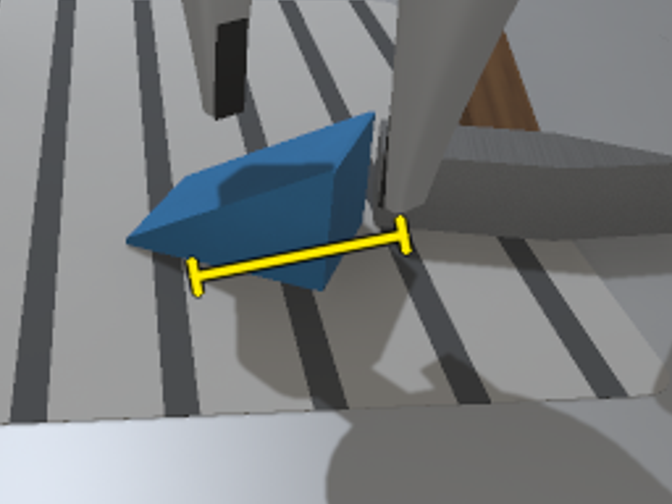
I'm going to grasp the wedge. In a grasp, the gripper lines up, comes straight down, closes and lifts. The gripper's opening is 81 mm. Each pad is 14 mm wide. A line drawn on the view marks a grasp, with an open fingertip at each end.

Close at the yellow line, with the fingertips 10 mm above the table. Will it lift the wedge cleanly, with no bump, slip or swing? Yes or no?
No
